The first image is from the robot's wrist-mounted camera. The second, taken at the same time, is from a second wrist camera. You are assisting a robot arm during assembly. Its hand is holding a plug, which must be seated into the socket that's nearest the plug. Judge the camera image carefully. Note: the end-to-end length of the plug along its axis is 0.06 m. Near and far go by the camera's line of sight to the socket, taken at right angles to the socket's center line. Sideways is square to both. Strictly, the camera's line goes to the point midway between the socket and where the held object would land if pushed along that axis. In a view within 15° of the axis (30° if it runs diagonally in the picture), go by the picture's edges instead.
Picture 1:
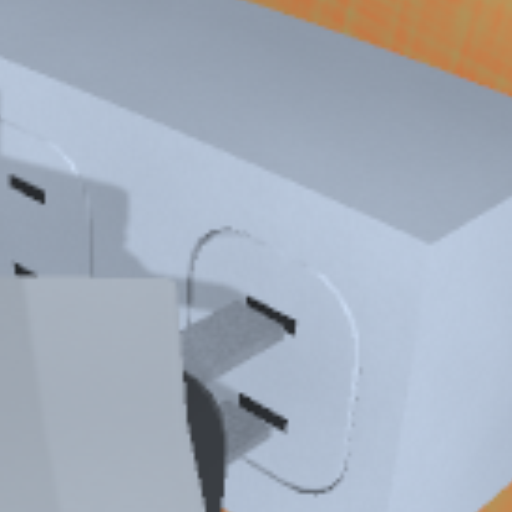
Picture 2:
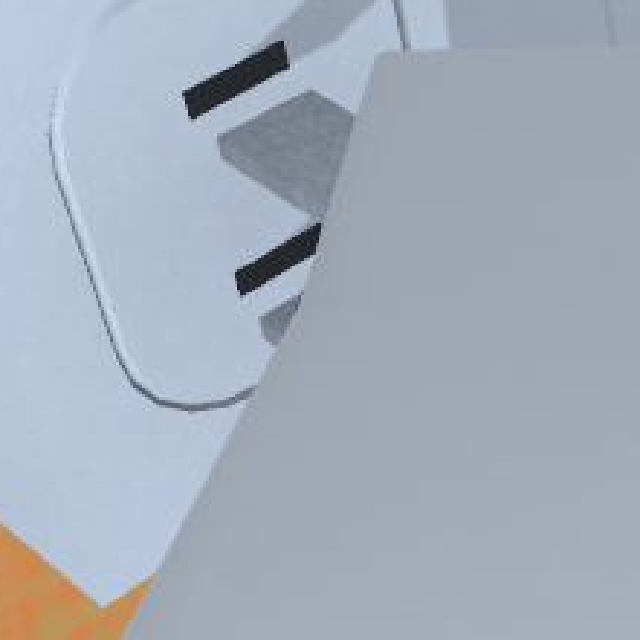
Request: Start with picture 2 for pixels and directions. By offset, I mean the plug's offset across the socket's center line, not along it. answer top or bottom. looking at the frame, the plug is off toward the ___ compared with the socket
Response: bottom
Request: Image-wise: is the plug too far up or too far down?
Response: Too far down
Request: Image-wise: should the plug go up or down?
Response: Up
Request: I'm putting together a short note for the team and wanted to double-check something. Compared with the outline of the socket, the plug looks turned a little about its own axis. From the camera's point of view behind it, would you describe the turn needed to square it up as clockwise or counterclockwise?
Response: Counterclockwise
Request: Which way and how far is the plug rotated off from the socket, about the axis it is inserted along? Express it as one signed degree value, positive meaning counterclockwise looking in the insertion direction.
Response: -2°
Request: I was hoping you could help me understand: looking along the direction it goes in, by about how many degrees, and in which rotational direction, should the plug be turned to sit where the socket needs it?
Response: 2° counterclockwise
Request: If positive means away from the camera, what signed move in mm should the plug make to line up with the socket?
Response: -1 mm
